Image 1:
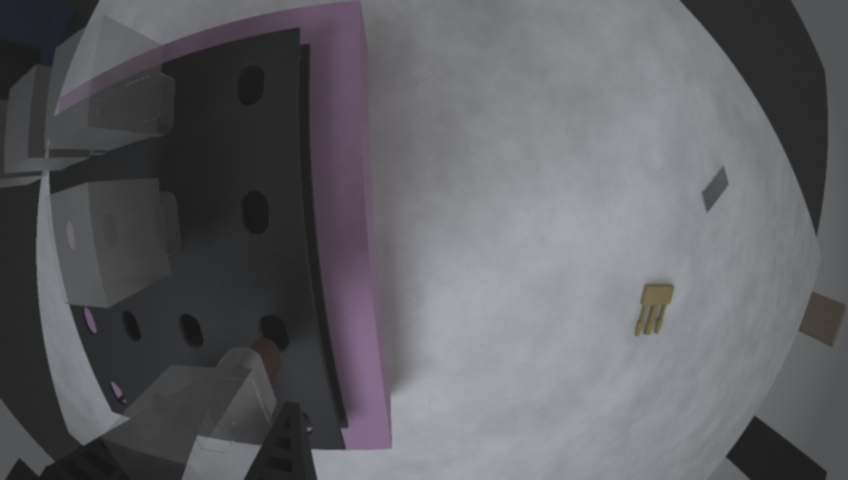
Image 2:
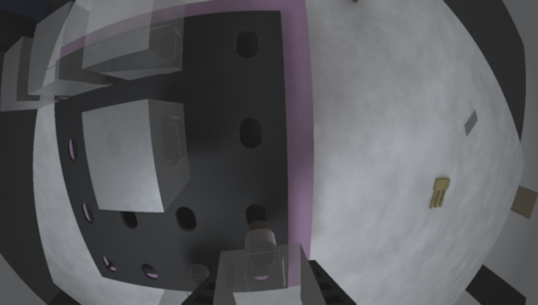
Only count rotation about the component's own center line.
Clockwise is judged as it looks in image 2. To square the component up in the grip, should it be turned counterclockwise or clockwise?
clockwise
